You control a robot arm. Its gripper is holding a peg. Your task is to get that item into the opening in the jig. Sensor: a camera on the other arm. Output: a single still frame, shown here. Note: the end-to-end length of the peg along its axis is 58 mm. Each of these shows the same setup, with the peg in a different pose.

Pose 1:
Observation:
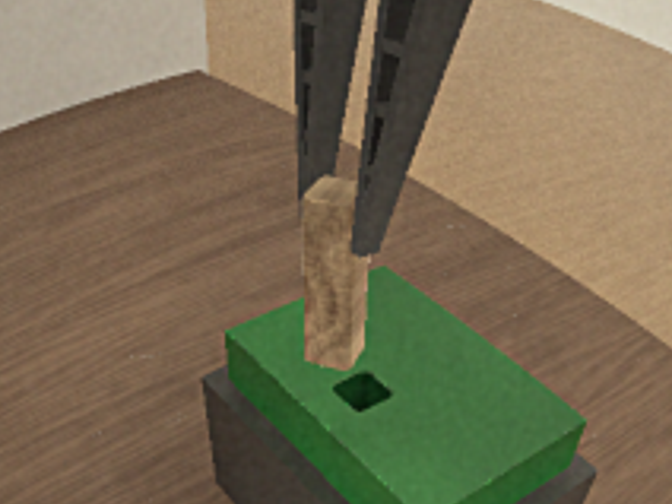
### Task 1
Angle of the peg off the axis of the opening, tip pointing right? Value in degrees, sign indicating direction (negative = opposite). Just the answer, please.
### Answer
+1
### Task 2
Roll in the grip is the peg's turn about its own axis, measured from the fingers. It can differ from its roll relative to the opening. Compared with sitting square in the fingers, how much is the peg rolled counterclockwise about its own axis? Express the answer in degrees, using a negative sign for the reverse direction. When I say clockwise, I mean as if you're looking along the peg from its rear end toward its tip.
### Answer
+31
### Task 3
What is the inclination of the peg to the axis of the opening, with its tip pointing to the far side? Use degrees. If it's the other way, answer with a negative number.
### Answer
-1
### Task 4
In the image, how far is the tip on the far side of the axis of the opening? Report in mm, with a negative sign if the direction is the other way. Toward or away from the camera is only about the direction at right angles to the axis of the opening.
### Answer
-8.4
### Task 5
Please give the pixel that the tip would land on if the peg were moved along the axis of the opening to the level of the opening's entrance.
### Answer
[332, 404]

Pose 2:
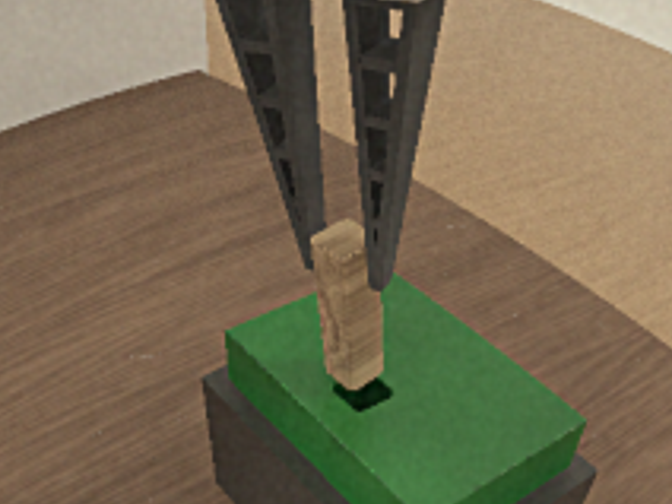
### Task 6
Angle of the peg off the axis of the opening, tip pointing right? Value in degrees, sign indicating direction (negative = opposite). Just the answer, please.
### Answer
+5
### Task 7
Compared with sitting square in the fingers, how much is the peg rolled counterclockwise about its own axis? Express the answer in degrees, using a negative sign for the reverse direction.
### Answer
-19
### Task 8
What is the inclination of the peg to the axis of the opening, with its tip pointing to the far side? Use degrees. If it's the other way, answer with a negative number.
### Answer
+6
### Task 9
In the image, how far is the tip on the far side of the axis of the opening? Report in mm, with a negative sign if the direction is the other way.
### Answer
+5.7
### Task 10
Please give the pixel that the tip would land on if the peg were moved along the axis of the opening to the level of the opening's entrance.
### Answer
[354, 378]
